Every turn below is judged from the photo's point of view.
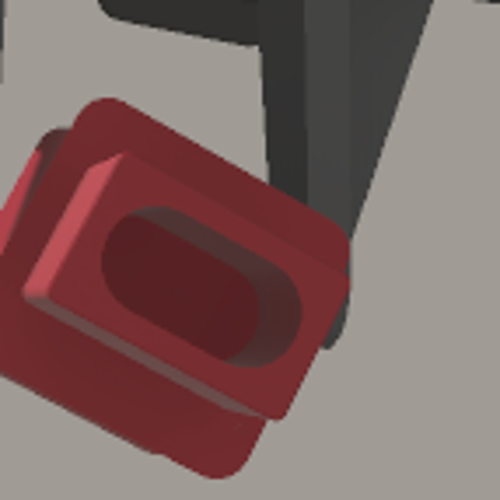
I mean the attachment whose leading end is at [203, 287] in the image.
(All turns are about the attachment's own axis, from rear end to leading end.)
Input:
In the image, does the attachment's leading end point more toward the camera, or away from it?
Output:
Toward
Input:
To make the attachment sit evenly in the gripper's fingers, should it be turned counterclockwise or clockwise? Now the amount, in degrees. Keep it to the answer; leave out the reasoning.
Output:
24° counterclockwise
